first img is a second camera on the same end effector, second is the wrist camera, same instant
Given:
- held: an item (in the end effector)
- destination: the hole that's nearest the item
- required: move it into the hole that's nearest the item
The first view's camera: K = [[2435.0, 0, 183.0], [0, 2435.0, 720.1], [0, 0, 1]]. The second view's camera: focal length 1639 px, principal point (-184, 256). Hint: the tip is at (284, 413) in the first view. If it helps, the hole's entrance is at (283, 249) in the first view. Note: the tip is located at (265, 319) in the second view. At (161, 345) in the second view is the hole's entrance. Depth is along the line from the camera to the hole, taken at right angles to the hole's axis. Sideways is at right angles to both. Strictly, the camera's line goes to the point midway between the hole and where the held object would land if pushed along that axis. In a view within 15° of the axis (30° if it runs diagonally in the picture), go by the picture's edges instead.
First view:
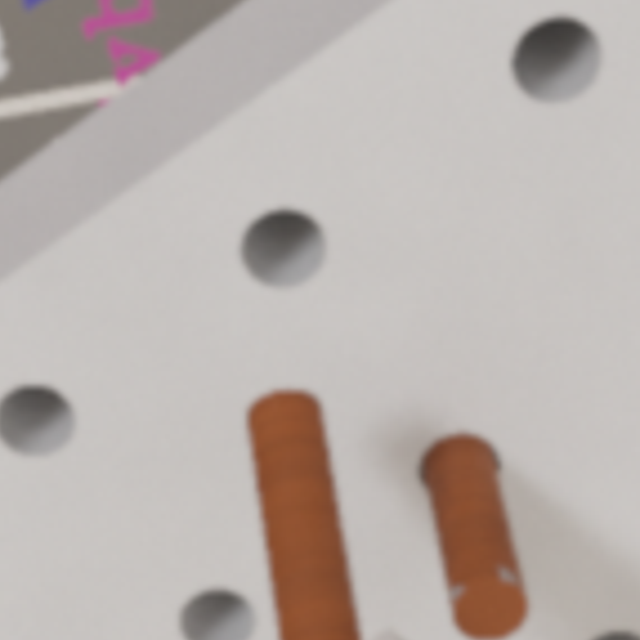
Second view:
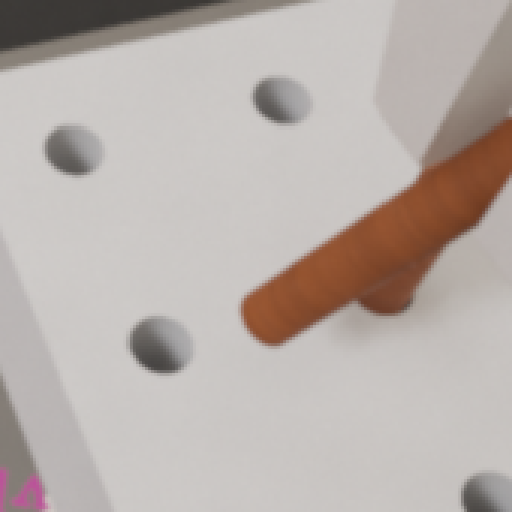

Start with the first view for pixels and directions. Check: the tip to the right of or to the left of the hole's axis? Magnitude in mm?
1 mm left
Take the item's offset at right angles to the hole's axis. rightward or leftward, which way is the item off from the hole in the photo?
leftward
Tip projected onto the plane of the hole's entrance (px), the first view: (276, 340)
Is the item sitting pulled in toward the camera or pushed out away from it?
Pushed out away from the camera, 7 mm.
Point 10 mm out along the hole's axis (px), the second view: (185, 290)
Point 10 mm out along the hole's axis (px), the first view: (291, 318)
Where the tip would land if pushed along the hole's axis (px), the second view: (235, 373)
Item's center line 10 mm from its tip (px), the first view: (303, 536)
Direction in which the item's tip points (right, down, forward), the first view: [-0.10, -0.84, 0.53]
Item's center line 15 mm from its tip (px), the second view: (388, 240)
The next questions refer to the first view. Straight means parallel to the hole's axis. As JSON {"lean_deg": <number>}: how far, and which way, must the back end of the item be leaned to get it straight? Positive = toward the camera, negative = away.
{"lean_deg": 21}
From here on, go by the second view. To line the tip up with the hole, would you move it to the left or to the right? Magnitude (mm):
7 mm left
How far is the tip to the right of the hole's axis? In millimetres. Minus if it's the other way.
7
